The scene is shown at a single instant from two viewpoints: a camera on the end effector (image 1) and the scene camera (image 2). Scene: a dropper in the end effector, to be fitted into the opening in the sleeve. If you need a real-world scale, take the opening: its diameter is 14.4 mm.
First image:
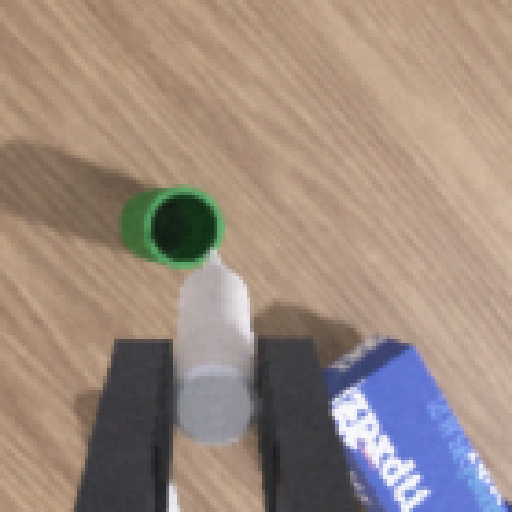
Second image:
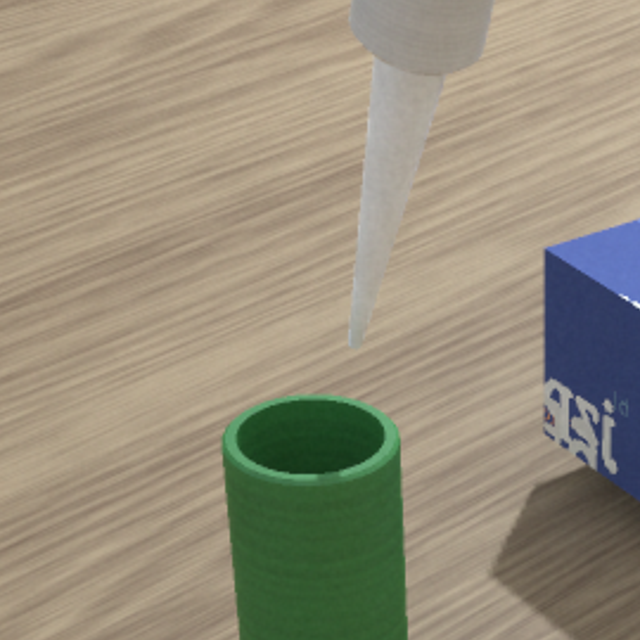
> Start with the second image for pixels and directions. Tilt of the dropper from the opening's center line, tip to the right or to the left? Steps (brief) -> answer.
Tip at (354, 344)
30 mm back along its center line: (406, 82)
If it were straight, that would be at (339, 42)
The difference has a component of 64.1 px to the right
At about 11.41 px/mm, that's 64.1 / 11.41 = 5.6 mm
Its tail end leans asin(5.6 / 30) = 11° that way, so its tip points to the left
Answer: Left

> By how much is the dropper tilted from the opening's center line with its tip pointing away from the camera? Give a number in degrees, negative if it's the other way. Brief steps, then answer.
If it were straight, the dropper would be seen about 62° from end-on
It's seen about 50° from end-on
Its tail end leans 62 - 50 = 12° nearer to the camera, so its tip points further from the camera
Answer: 12

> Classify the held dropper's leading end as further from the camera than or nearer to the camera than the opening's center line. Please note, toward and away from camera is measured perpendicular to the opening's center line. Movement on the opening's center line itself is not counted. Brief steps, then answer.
Tip at (354, 344), opening at (310, 435)
Gap along the axis ≈ 7.5 mm
Pushed straight in, it lands at (358, 412)
Its miss has a component of 22.3 px further from the camera
Scale that way ≈ 5.15 px/mm
Offset = 22.3 / 5.15 = 4.3 mm
Answer: Further

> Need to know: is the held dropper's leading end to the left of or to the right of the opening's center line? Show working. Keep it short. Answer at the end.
Tip at (354, 344), opening at (310, 435)
Gap along the axis ≈ 7.5 mm
Pushed straight in, it lands at (358, 412)
Its miss has a component of 48.7 px to the right
Scale that way ≈ 10.3 px/mm
Offset = 48.7 / 10.3 = 4.7 mm
Answer: Right

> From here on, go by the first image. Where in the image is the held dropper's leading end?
(213, 251)

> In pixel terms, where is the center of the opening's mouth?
(184, 227)

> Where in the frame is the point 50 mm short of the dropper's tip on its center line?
(213, 322)

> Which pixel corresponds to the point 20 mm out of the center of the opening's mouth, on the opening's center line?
(204, 229)

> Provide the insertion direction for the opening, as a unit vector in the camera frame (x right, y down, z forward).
[-0.21, -0.12, 0.97]

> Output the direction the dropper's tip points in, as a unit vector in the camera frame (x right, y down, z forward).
[0.00, -0.31, 0.95]

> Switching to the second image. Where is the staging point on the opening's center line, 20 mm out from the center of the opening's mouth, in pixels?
(298, 246)

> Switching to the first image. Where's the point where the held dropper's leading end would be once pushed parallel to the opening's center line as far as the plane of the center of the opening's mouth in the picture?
(205, 249)

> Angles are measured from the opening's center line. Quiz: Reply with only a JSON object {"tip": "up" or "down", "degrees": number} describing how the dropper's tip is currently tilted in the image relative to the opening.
{"tip": "up", "degrees": 11}

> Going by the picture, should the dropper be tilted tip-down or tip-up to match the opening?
tip-down
